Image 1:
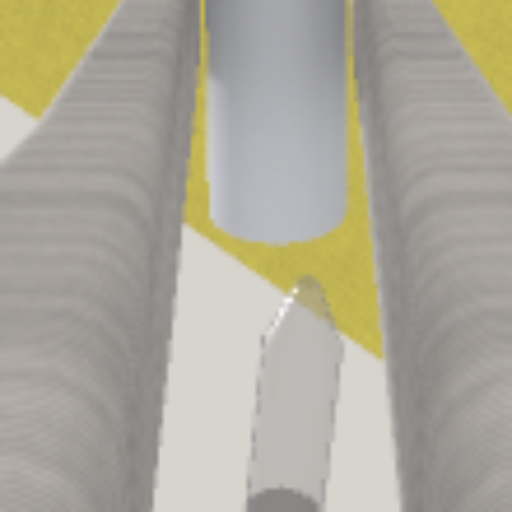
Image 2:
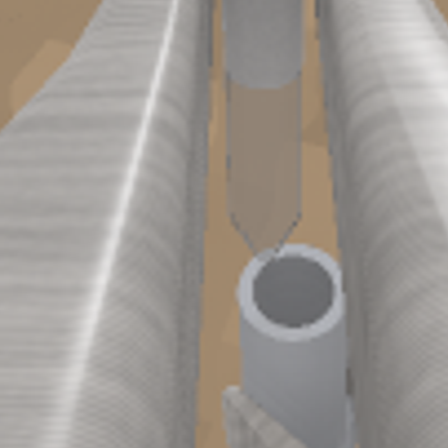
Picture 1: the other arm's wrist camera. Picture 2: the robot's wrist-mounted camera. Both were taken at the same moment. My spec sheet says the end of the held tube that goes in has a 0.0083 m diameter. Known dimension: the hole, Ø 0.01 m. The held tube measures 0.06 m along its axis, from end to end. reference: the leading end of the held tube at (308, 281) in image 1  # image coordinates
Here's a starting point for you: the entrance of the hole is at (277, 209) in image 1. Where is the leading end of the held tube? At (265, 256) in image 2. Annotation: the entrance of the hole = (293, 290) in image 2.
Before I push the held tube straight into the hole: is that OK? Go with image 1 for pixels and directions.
Not yet. Tilt the held tube's tail end 5° right and 4° to the near side, pivoting on its tip. Move the held tube 0.003 m left and 0.001 m to the near side. Then guide it straight in.
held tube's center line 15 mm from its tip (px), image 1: (295, 404)
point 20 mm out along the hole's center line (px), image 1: (277, 388)
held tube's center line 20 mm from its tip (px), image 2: (264, 128)
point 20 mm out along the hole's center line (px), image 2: (291, 185)
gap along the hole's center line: 0.009 m
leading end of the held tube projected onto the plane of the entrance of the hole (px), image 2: (266, 300)
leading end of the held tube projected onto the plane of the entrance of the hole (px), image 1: (309, 202)
